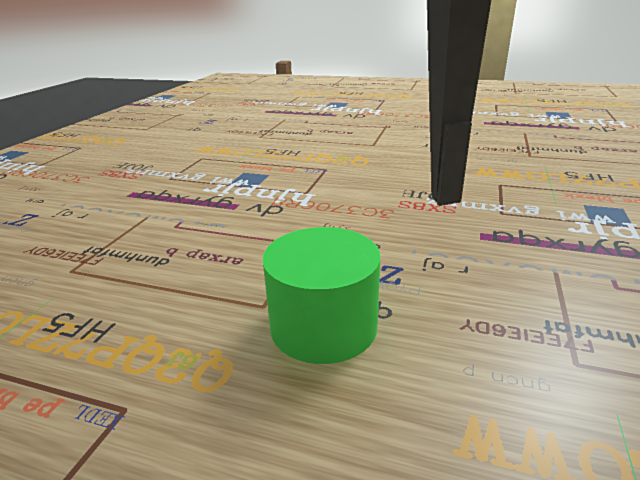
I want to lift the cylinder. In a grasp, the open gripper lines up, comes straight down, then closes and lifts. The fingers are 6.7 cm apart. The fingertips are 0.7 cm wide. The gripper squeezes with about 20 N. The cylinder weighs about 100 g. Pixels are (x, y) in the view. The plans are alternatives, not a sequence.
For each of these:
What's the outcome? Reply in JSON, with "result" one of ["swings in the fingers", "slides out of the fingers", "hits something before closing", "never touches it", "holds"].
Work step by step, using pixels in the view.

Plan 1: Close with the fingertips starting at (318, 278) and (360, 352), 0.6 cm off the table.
Way in: clear.
The fingers overlap it by 3.9 cm from their tips.
Width at the pads: 5.6 cm
Once gripped, the pads press on it about 10° from head-on.
Weight: about 100 g
Center of mass: (322, 291), 0.8 cm horizontally from the middle of where it's gripped
The pads can hold that.
Answer: {"result": "holds"}

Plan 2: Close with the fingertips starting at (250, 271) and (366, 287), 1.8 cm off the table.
Way in: a finger hits the cylinder at (368, 242).
Answer: {"result": "hits something before closing"}

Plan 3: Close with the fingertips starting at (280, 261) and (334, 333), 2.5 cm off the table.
Way in: clear.
The fingers overlap it by 1.9 cm from their tips.
Width at the pads: 5.5 cm
Once gripped, the pads press on it about 15° from head-on.
Weight: about 100 g
Center of mass: (322, 291), 1.0 cm horizontally from the middle of where it's gripped
The pads can hold that.
Answer: {"result": "holds"}

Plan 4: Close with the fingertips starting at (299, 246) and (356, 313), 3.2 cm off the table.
Way in: clear.
The fingers overlap it by 1.3 cm from their tips.
Width at the pads: 5.7 cm
Once gripped, the pads press on it head-on.
Weight: about 100 g
Center of mass: (322, 291), 0.1 cm horizontally from the middle of where it's gripped
The pads can hold that.
Answer: {"result": "holds"}

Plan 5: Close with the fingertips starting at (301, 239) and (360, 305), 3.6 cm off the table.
Way in: clear.
The fingers overlap it by 0.9 cm from their tips.
Width at the pads: 5.7 cm
Once gripped, the pads press on it head-on.
Weight: about 100 g
Center of mass: (322, 291), 0.3 cm horizontally from the middle of where it's gripped
The pads can hold that.
Answer: {"result": "holds"}
